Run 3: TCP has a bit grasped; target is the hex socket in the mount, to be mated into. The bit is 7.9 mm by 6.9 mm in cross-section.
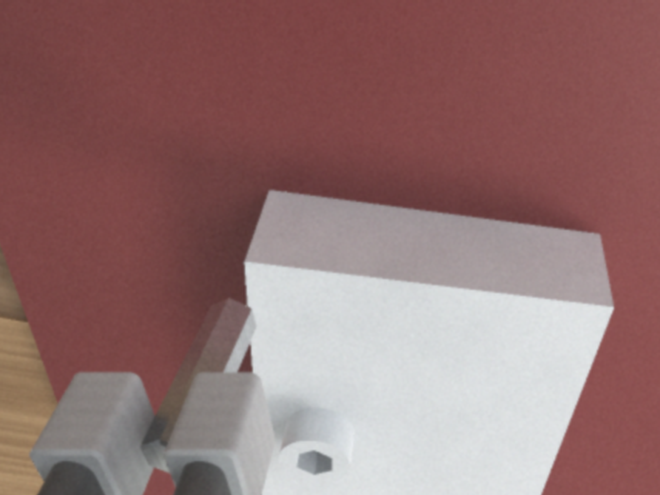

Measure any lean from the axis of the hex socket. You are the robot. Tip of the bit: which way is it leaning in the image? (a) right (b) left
a
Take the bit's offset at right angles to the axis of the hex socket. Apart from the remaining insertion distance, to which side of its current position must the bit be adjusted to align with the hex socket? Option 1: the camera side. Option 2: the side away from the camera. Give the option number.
2
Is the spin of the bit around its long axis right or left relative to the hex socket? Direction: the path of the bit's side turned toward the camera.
Left
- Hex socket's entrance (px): [314, 462]
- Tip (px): [235, 314]
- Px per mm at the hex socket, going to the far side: 2.9
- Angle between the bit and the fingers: 7.4°
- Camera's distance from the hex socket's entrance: 16.0 cm
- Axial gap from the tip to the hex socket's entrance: 1.3 mm
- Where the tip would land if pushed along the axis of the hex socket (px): [236, 308]
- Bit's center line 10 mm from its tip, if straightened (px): [220, 356]
